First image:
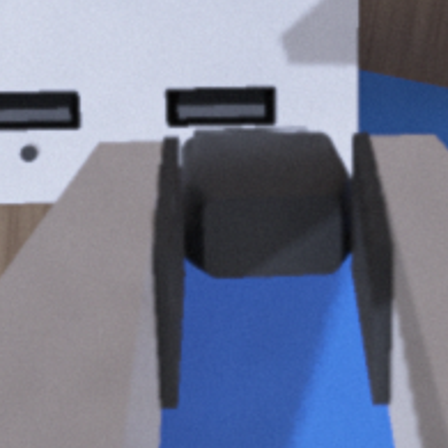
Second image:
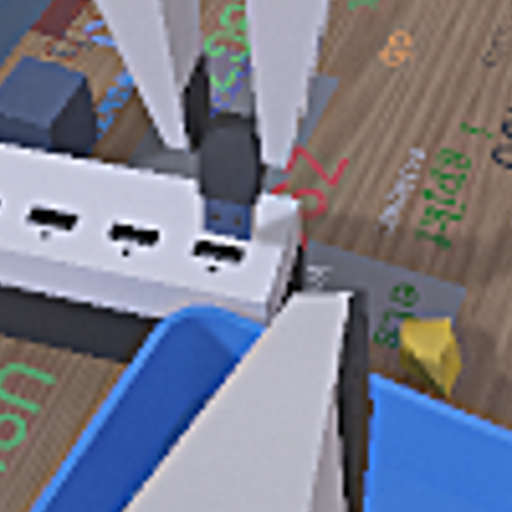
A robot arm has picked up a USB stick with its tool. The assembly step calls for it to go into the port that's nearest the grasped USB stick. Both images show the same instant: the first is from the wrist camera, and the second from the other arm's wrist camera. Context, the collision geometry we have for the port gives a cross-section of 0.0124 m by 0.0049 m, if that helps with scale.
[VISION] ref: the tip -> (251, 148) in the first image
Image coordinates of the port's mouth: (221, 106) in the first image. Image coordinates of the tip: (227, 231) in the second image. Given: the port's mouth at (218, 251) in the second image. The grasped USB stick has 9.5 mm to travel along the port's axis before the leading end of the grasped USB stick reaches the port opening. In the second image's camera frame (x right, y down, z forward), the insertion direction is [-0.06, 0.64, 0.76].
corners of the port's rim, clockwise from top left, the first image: (164, 88), (276, 85), (277, 125), (166, 127)
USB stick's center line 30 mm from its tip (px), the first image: (271, 231)
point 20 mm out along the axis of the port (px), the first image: (220, 197)
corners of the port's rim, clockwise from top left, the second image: (196, 239), (245, 248), (240, 264), (191, 255)
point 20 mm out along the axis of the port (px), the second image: (211, 200)
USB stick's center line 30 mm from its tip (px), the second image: (233, 126)
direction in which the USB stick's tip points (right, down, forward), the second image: [-0.14, 0.80, 0.58]
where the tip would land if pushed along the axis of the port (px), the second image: (230, 255)
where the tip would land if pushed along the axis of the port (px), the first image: (249, 108)
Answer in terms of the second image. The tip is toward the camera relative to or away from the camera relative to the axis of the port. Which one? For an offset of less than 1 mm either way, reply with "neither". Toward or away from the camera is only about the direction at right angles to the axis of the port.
toward
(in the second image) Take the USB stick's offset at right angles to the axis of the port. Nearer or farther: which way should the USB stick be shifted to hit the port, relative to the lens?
Farther
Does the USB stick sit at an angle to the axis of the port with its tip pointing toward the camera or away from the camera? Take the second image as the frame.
toward
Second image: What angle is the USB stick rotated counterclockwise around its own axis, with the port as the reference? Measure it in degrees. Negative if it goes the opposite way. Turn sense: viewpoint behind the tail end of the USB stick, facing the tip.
0
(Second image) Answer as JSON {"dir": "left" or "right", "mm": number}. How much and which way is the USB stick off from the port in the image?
{"dir": "right", "mm": 3}
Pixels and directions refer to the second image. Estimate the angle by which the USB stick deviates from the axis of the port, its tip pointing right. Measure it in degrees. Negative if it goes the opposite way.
-8
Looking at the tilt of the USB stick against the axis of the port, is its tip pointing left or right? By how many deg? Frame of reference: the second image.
left, 8 degrees
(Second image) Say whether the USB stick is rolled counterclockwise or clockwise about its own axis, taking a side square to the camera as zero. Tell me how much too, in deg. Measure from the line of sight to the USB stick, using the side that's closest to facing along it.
Can't tell exactly from this view: probably between 19 degrees clockwise and 11 degrees counterclockwise. A closer look or another angle would help.
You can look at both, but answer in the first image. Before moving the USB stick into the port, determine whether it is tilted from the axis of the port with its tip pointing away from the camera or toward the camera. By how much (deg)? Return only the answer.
away, 15 degrees
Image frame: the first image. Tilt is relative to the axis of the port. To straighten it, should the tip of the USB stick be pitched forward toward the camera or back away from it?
The tip should be pitched forward toward the camera.
